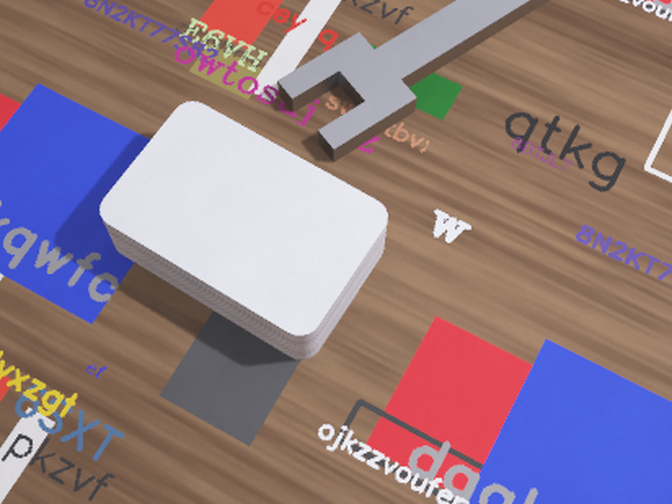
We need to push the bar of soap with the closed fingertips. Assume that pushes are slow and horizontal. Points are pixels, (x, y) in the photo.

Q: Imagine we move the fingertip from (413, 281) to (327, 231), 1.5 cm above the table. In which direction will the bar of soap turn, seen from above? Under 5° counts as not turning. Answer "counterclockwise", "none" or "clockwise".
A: counterclockwise
